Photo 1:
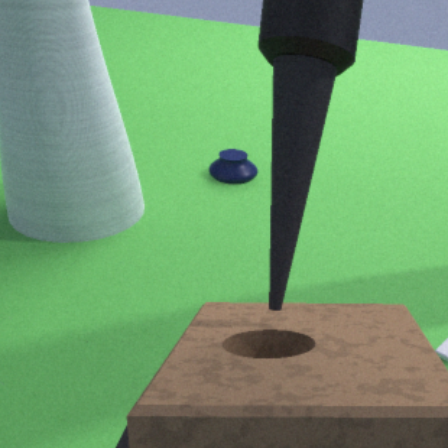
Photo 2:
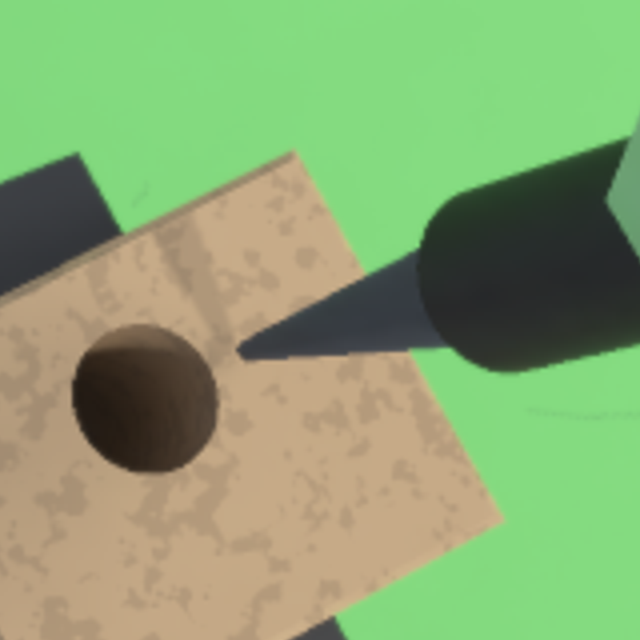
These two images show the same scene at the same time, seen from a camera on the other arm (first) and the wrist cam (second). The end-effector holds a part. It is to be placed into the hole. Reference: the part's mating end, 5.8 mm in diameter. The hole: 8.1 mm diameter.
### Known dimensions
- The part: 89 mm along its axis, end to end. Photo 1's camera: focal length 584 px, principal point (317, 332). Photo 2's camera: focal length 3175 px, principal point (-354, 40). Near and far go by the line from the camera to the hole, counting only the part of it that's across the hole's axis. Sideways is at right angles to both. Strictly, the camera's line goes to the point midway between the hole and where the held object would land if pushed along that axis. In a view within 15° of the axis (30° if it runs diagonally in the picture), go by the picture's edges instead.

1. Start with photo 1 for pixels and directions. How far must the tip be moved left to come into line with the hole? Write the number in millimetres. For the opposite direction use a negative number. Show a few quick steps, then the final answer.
Tip at (274, 310), hole at (269, 343)
Gap along the axis ≈ 1.4 mm
Pushed straight in, it lands at (275, 324)
Its miss has a component of 6.1 px right
Scale that way ≈ 10.97 px/mm
Offset = 6.1 / 10.97 = 0.6 mm
Final answer: +0.6
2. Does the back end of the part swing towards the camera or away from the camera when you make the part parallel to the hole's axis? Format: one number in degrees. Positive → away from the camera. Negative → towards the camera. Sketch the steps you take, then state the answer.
If it were straight, the part would be seen about 75° from end-on
It's seen about 84° from end-on
Its back end leans 84 - 75 = 9° away from the camera, so its tip points towards the camera
Final answer: -9
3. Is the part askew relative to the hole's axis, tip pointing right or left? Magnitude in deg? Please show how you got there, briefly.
Tip at (274, 310)
20 mm back along its center line: (301, 92)
If it were straight, that would be at (273, 83)
The difference has a component of 29.5 px right
At about 11.37 px/mm, that's 29.5 / 11.37 = 2.6 mm
Its back end leans asin(2.6 / 20) = 7° that way, so its tip points left
Final answer: Left, 7°
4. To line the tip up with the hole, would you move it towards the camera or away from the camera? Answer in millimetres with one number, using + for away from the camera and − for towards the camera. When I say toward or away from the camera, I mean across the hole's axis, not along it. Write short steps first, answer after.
Photo 1: tip at (274, 310), hole at (269, 343)
Photo 2: tip at (246, 350), hole at (145, 399)
Let g be the gap along the axis, d the offset away from photo 1's camera, and s the offset to the right in photo 1
s ≈ 0.6 mm
In photo 1 it looks 3.1 mm out along the axis: 0.95 g + 0.31 d = 3.1
In photo 2 it looks 5.9 mm out along the axis: 0.34 g + 0.94 d + 0.01 s = 5.9
Solving: g = 1.4 mm, d = 5.8 mm
Final answer: -5.8
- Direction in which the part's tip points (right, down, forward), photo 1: [-0.13, 0.98, 0.14]
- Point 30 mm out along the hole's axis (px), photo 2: (346, 280)
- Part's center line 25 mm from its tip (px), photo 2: (521, 273)
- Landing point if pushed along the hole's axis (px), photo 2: (237, 355)
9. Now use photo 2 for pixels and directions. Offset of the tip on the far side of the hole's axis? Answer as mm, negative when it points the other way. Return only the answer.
+5.8
